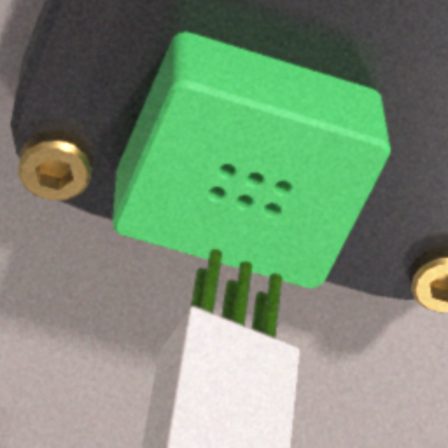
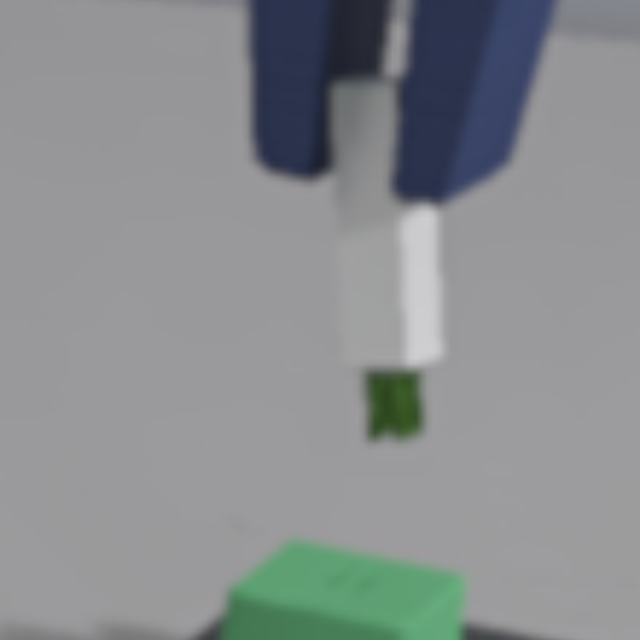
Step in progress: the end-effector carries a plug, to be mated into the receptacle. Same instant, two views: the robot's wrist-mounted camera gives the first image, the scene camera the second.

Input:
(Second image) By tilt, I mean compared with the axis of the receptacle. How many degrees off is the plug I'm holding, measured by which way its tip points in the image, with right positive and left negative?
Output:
10.0°
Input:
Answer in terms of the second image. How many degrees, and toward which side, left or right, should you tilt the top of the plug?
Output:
10.0 degrees, right
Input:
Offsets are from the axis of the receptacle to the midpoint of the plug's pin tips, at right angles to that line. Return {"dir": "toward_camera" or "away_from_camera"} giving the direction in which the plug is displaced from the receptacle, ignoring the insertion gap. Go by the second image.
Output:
{"dir": "away_from_camera"}
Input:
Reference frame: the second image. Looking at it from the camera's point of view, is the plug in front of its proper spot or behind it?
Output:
behind
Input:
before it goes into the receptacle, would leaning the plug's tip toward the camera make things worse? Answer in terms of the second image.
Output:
yes
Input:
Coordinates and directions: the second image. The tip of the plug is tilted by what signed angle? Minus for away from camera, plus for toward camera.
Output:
+6.6°
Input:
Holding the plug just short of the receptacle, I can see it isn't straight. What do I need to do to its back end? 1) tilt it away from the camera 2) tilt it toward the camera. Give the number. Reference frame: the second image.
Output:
2
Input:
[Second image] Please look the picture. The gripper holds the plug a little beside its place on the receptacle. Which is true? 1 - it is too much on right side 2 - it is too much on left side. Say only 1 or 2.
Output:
1
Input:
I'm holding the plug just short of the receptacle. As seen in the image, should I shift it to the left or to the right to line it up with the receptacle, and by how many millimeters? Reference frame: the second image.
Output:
To the left, 2.5 mm
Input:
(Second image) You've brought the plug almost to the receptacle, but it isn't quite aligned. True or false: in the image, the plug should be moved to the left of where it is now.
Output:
True
